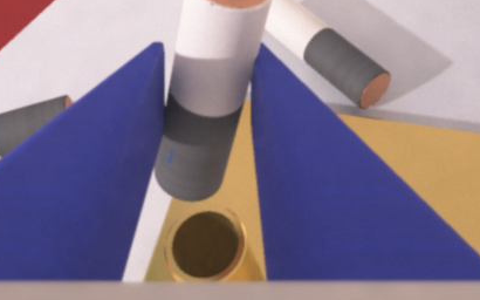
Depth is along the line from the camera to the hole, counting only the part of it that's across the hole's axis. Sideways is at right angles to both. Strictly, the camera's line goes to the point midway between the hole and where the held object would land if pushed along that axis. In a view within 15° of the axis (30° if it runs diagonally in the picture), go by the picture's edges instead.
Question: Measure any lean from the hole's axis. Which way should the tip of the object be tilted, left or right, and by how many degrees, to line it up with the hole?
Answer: Right, 22.6 degrees
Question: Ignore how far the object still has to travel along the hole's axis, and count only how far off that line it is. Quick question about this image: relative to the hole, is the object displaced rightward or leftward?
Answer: It's displaced rightward.
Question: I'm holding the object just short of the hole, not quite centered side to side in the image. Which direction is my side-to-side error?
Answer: Rightward.
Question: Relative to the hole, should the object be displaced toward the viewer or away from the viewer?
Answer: Toward the viewer
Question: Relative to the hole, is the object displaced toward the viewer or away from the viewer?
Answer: Away from the viewer
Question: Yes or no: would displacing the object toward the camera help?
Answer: Yes
